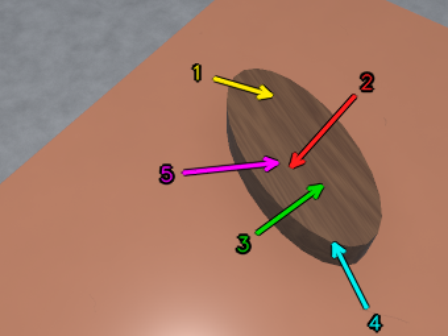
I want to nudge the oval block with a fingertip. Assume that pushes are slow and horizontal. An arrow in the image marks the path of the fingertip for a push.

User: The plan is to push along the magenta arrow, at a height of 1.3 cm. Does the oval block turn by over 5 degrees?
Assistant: No.
